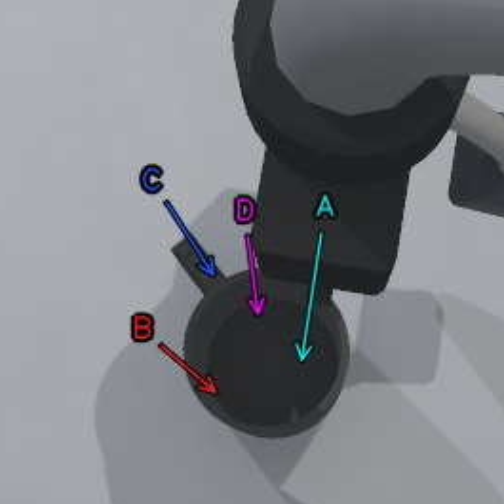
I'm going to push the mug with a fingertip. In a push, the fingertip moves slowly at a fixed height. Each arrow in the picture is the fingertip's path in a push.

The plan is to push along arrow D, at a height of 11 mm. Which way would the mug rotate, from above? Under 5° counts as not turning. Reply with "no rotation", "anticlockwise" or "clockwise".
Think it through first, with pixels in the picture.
The push goes from (247, 235) to (258, 313).
In the picture, it goes mostly down.
The center of mass is at (262, 348). Projected to the push's height, it's at (264, 353).
The push's line passes through the center of mass.
Pushing down, through the center of mass, slides it with almost no turn.
Answer: no rotation
